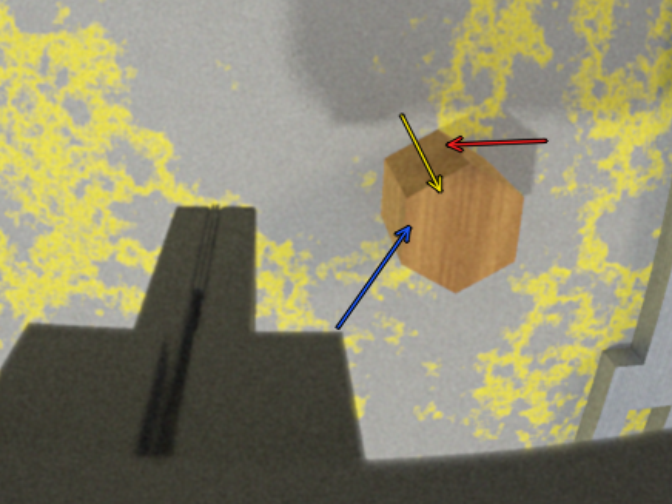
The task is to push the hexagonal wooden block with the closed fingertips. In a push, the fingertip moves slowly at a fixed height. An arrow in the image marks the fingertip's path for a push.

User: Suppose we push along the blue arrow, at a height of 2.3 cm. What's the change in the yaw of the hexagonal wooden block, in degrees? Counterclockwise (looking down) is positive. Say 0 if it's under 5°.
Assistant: -29
